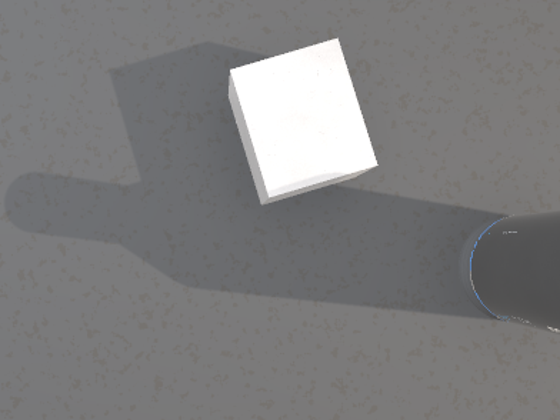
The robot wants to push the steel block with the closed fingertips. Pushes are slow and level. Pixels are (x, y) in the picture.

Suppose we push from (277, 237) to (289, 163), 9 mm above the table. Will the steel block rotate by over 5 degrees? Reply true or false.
false
